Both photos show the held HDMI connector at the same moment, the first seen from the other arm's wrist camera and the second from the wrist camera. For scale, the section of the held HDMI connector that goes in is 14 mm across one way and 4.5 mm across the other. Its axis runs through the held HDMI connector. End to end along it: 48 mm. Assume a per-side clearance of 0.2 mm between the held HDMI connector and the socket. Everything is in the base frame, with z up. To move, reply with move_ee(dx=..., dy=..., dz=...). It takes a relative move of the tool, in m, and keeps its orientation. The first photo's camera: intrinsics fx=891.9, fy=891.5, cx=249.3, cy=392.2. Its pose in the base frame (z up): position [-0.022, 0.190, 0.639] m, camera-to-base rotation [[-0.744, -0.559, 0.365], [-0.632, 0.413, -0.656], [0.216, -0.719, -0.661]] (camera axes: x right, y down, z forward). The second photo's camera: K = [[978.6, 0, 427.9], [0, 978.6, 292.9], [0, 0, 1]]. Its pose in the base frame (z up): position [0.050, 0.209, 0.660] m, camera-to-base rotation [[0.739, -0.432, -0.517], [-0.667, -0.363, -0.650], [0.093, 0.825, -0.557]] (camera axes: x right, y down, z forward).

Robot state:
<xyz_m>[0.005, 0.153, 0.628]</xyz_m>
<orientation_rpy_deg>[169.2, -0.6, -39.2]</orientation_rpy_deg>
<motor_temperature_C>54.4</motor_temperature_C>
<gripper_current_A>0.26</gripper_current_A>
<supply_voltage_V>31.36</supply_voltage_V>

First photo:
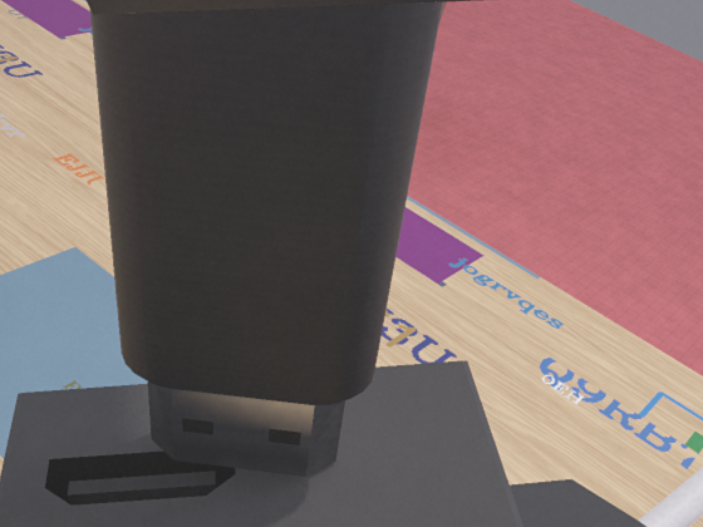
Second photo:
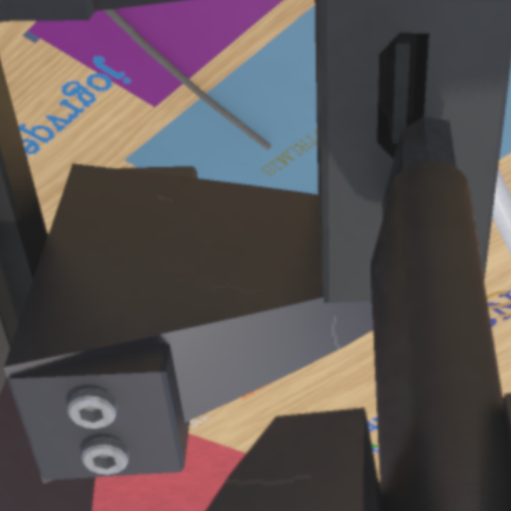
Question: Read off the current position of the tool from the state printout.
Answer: [0.005, 0.153, 0.628]
